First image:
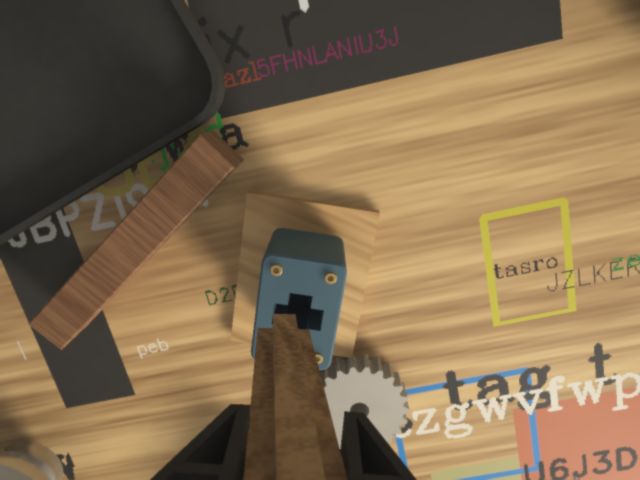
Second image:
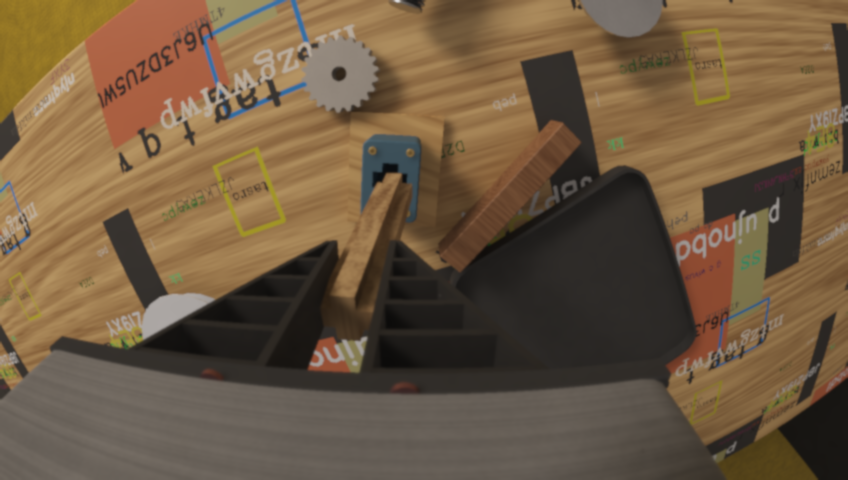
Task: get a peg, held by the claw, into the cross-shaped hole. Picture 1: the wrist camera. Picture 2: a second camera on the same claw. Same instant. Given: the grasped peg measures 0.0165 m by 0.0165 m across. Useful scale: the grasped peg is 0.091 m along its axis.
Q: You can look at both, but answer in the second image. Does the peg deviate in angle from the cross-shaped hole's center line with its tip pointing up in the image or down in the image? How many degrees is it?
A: up, 10 degrees
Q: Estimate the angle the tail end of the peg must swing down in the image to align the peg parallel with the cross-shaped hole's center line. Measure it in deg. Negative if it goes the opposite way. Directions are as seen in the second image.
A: -10
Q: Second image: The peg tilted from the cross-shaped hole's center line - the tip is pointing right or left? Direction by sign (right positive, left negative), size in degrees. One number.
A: 6
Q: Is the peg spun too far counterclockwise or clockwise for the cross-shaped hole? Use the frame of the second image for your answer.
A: Counterclockwise
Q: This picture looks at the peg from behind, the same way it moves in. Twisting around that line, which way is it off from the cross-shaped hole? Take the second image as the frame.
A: Counterclockwise.
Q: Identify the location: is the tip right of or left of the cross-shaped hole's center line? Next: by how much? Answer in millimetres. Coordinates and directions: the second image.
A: right, 3.8 mm
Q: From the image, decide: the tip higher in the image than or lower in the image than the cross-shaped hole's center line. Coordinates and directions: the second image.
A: lower
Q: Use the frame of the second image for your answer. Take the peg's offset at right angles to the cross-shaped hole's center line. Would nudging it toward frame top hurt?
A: No
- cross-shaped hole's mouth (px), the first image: (297, 317)
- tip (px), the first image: (282, 339)
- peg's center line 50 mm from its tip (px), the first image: (288, 415)
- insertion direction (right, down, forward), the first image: [0.01, -0.29, 0.96]
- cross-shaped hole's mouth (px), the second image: (389, 180)
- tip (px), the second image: (394, 189)
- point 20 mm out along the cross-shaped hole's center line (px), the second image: (386, 189)
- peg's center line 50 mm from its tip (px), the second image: (373, 244)
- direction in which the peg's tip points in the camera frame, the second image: [0.09, -0.50, 0.86]
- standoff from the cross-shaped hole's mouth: 18.1 mm
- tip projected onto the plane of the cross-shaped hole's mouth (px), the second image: (396, 181)
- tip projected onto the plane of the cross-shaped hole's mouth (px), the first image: (287, 314)
